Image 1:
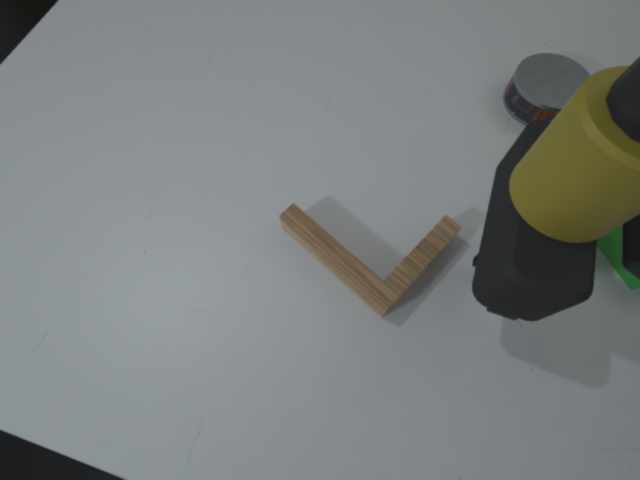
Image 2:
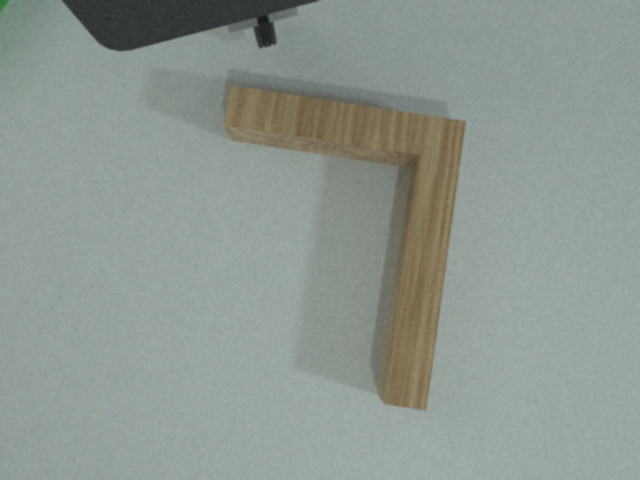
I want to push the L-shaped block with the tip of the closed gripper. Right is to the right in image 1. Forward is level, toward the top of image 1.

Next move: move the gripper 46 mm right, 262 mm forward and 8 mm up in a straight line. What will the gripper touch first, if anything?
Nothing
